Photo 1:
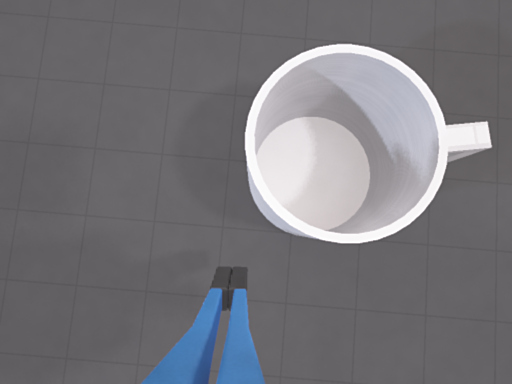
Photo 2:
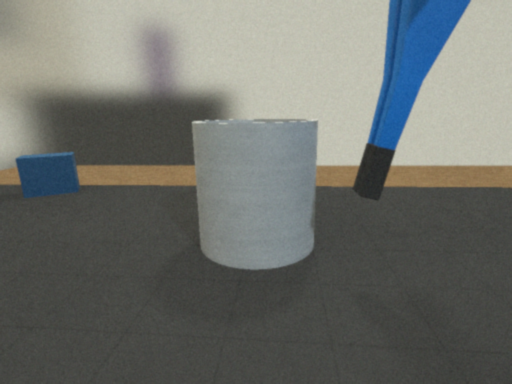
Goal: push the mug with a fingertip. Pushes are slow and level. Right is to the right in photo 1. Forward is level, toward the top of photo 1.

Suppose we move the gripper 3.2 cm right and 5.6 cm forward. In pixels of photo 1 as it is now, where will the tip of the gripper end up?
[294, 164]

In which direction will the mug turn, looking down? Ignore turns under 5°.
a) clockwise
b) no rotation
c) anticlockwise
a

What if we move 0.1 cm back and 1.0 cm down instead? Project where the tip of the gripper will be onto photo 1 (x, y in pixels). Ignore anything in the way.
[233, 275]

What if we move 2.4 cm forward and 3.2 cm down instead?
[235, 227]

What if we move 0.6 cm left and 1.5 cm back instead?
[218, 307]

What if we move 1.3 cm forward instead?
[232, 250]

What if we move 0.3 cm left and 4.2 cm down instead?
[231, 266]

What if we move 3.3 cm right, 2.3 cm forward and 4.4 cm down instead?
[289, 229]

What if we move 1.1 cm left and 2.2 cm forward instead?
[209, 232]
